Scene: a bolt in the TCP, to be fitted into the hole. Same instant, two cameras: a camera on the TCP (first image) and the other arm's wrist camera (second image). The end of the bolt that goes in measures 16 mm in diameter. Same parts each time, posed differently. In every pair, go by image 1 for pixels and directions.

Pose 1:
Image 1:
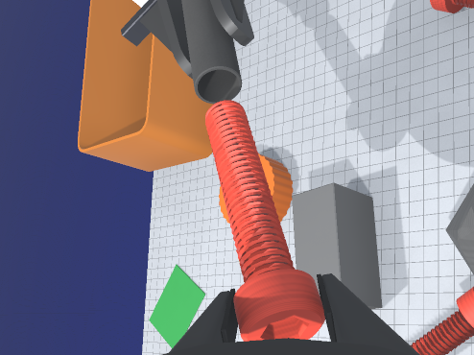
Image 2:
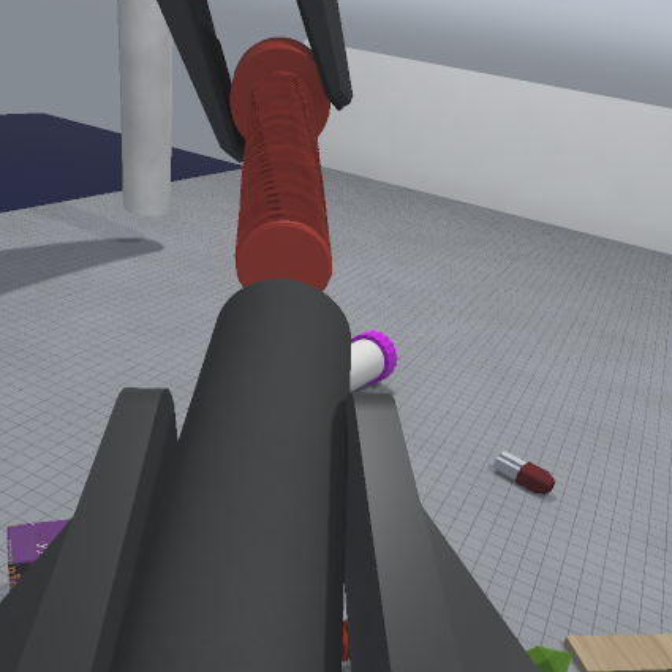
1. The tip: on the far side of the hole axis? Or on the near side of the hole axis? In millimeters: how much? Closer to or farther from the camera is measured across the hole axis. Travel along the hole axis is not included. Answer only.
2.0 mm to the near side
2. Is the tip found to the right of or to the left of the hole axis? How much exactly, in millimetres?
0.5 mm right
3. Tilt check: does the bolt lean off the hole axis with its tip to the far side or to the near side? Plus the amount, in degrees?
5° to the far side
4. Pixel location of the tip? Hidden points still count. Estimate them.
(225, 116)

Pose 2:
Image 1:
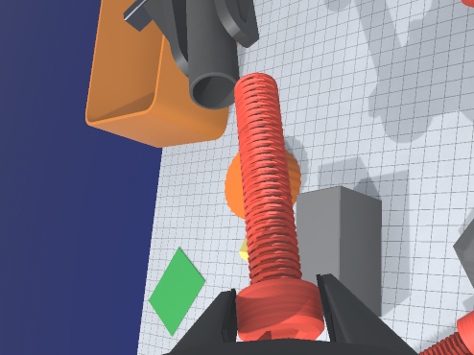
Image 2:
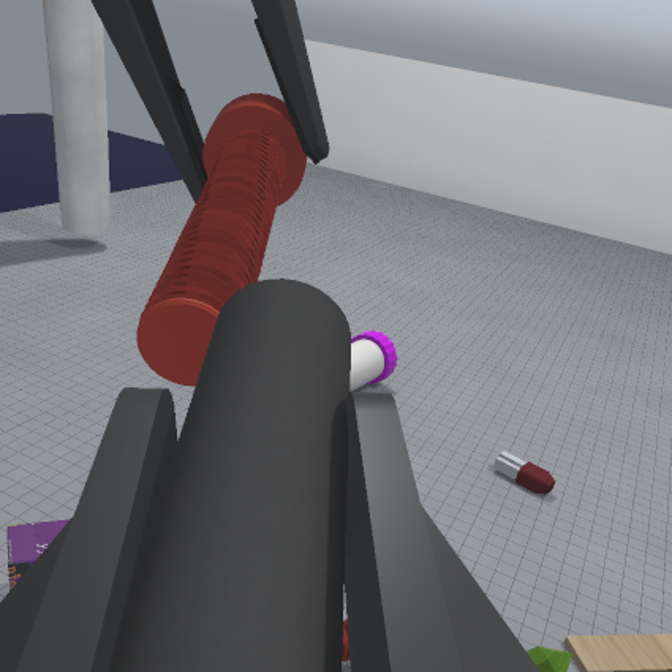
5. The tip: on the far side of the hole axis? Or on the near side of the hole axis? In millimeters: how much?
4.9 mm to the near side
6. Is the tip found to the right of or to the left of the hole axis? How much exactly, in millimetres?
14.9 mm right
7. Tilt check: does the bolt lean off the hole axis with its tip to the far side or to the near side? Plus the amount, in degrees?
0°
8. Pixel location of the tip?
(255, 87)

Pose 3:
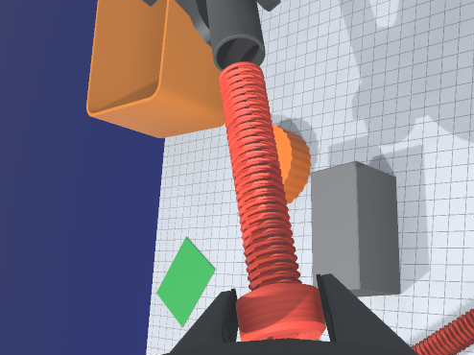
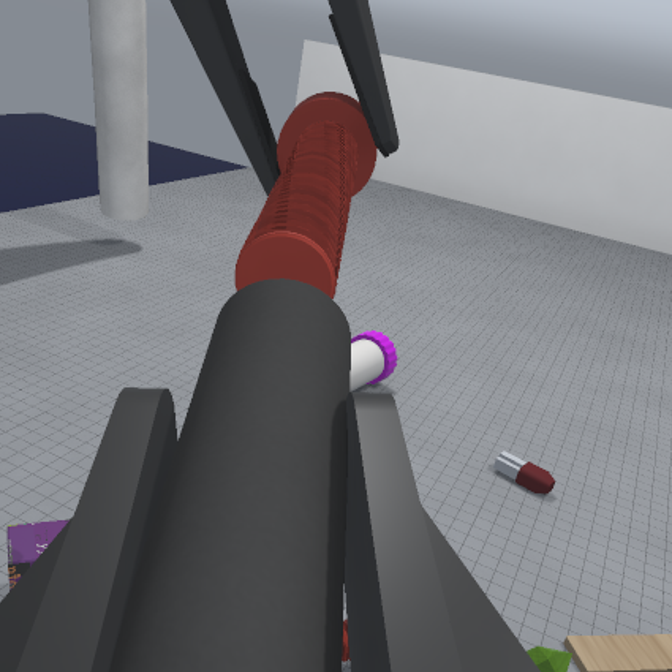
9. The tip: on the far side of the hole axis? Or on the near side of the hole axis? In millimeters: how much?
2.4 mm to the near side
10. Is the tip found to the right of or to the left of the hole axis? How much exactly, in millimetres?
0.4 mm left
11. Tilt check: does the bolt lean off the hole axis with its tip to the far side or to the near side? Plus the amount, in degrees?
5° to the near side
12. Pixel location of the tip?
(241, 76)
